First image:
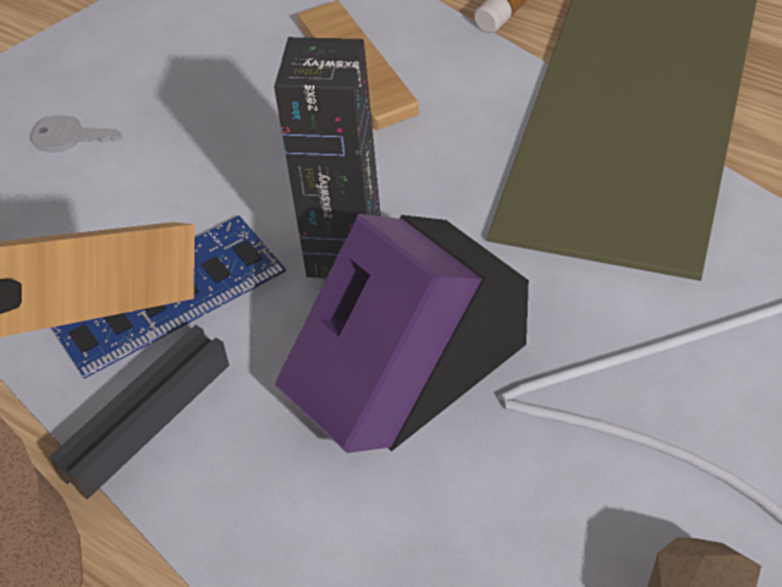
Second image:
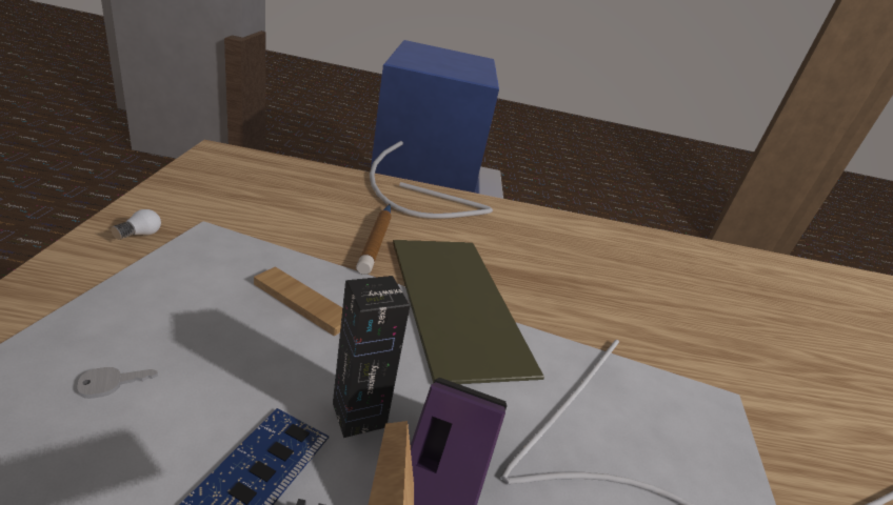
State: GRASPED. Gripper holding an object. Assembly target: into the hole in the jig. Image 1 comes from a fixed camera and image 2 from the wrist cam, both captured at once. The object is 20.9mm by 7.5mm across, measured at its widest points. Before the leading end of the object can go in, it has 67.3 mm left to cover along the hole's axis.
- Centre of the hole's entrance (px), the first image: (344, 297)
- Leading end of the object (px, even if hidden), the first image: (186, 259)
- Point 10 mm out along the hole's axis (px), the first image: (324, 297)
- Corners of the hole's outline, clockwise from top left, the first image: (349, 257), (370, 274), (338, 337), (318, 319)
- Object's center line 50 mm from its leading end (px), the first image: (55, 280)
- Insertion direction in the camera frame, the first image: [0.60, 0.02, 0.80]
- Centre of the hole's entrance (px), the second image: (434, 444)
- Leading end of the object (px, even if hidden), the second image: (399, 451)
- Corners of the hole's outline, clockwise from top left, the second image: (431, 415), (452, 423), (436, 473), (415, 465)
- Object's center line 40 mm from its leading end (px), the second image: (395, 497)
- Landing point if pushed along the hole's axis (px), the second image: (424, 424)
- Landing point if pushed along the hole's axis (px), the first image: (339, 268)
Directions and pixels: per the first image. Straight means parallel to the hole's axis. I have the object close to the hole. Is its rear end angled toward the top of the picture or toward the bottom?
Bottom
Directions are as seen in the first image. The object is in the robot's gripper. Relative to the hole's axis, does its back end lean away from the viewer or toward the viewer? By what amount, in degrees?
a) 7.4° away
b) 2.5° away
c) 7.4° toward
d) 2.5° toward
c
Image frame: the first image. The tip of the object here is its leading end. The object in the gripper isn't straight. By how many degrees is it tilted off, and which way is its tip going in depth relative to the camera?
7.4°, tip away from the camera
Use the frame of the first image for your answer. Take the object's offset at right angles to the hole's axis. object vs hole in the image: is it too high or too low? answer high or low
high
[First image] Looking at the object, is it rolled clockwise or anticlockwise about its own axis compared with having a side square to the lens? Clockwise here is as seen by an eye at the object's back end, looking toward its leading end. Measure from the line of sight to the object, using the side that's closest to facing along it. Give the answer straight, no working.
Clockwise
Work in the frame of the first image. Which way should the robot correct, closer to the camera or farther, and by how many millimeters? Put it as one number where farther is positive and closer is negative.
-3 mm
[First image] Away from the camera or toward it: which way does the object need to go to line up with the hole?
toward
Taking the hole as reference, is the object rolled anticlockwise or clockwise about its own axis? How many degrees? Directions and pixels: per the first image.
Anticlockwise, 25.1°
